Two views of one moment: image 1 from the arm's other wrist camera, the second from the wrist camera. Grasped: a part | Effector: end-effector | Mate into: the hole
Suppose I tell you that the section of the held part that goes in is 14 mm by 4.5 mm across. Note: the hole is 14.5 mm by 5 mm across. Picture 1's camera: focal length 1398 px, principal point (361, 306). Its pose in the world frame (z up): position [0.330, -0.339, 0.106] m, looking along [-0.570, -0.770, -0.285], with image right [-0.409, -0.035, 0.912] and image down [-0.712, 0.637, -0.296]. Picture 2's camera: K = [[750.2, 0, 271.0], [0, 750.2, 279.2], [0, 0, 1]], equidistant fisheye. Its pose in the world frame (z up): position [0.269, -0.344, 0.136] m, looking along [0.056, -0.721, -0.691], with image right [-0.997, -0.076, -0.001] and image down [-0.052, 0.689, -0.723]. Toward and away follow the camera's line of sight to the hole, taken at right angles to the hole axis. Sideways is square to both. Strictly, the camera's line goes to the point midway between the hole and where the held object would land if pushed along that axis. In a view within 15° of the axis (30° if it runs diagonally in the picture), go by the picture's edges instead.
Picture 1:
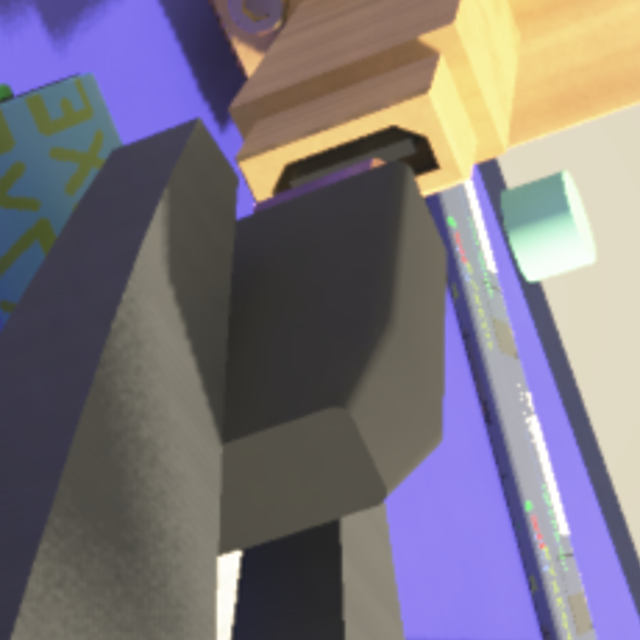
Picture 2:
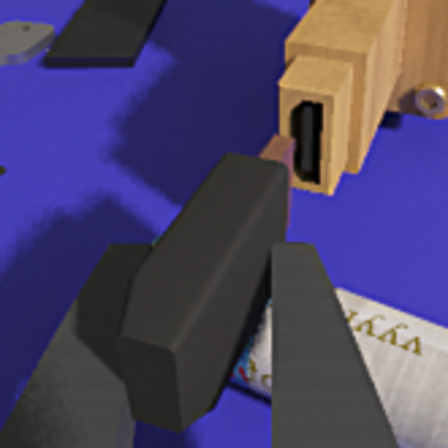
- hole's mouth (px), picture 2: (305, 142)
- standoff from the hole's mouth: 10.0 mm
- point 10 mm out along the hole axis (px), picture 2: (284, 180)
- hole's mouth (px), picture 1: (350, 170)
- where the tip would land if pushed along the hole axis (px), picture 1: (344, 159)
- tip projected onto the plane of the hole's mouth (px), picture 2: (298, 141)

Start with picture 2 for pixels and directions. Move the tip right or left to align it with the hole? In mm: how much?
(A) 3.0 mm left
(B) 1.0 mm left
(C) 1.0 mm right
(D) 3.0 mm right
C

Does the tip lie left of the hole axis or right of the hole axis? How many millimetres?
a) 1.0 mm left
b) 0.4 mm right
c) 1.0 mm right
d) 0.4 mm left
a

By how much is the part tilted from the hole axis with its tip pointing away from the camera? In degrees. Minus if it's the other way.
4

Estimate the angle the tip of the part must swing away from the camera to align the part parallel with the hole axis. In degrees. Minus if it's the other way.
-4
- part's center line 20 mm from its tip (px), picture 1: (299, 315)
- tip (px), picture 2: (277, 179)
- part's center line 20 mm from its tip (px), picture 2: (225, 263)
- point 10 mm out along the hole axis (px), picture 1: (332, 216)
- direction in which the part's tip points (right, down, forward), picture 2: [0.31, -0.60, 0.74]
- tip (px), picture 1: (326, 204)

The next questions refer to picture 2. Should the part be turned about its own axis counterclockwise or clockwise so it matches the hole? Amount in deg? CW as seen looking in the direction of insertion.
0 degrees

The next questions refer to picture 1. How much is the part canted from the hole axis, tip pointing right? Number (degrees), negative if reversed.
-3

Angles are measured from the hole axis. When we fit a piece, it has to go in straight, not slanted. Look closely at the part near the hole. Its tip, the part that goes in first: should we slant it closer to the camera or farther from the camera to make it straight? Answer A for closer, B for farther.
A

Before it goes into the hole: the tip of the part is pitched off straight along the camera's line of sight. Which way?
Away from the lens
